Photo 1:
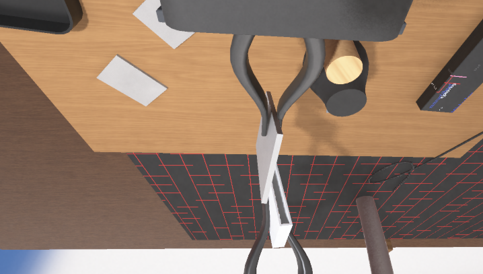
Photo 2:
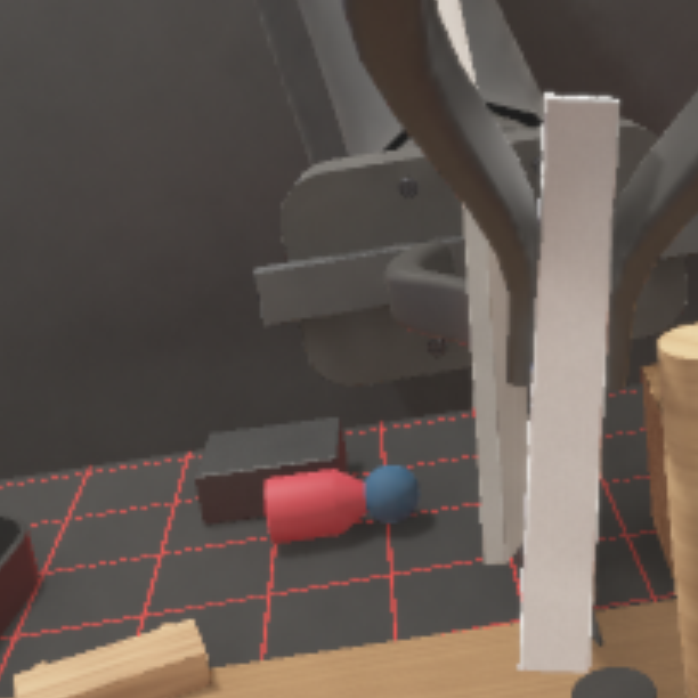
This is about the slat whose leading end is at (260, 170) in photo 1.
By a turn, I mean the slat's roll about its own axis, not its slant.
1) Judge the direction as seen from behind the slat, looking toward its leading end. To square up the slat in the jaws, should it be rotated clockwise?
Yes

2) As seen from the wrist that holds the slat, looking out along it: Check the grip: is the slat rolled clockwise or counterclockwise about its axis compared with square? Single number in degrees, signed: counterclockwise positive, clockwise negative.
+6

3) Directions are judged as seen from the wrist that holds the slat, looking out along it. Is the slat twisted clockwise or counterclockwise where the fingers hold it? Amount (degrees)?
6 degrees counterclockwise

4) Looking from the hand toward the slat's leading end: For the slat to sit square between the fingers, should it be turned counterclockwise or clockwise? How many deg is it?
6 degrees clockwise
